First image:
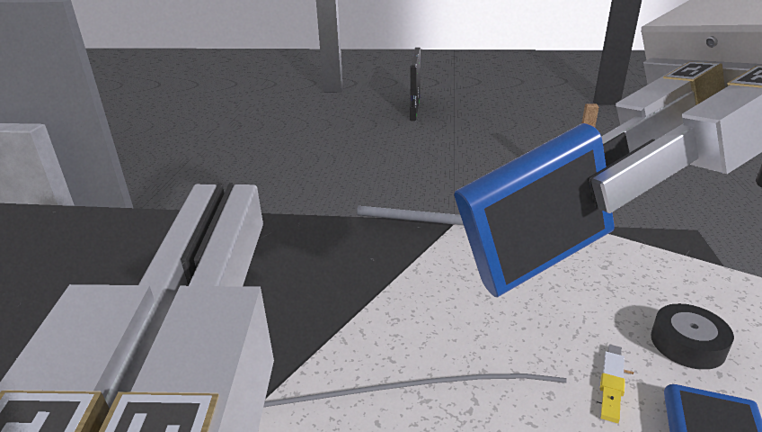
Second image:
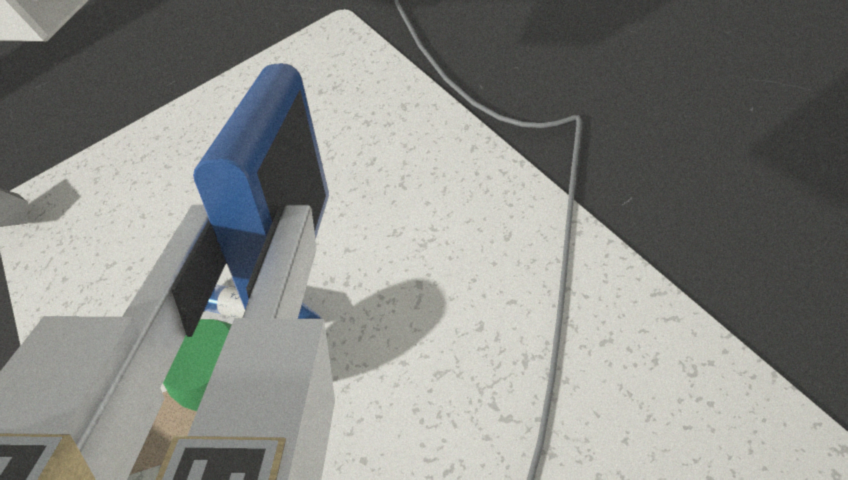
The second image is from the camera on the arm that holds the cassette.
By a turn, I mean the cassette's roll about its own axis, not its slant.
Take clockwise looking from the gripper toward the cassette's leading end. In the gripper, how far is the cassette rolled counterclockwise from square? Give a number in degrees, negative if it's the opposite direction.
6

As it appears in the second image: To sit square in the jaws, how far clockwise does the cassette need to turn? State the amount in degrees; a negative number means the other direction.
6

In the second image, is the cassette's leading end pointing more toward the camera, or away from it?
Away
